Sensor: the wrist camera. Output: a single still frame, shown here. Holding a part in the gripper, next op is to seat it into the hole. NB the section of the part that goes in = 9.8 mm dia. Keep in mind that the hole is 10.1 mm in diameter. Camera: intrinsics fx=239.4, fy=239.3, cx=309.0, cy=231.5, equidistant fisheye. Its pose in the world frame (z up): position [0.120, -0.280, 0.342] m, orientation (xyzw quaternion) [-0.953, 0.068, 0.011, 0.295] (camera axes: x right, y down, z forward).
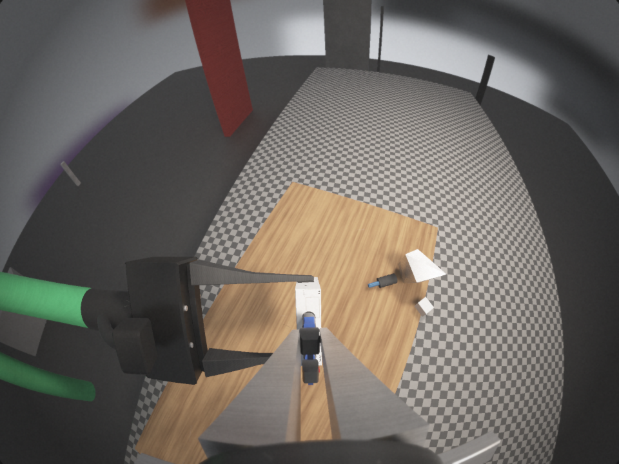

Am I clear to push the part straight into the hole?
Yes. It's lined up and straight, so guide it straight in.

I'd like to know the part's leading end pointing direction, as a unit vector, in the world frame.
[0.00, 0.56, -0.83]

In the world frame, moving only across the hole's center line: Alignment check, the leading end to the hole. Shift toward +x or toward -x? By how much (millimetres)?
-x, 0.1 mm

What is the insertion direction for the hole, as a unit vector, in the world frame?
[0.00, 0.56, -0.83]

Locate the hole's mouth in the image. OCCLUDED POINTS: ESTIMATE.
(308, 317)

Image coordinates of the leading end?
(308, 318)

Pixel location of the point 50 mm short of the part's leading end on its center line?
(310, 347)

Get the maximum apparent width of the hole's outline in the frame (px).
13 px

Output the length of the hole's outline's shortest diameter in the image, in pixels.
12 px

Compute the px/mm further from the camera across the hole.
1.2

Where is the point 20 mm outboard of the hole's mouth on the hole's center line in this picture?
(309, 327)

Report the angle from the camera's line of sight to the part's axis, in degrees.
20.3°

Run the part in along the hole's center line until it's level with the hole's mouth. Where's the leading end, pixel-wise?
(308, 317)
